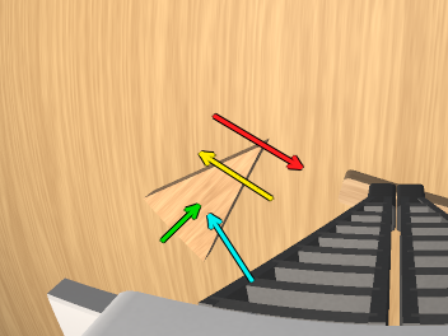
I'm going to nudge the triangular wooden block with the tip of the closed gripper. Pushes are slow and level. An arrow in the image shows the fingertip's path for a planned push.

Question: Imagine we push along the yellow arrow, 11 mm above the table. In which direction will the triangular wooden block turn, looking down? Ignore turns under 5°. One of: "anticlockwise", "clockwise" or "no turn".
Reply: anticlockwise
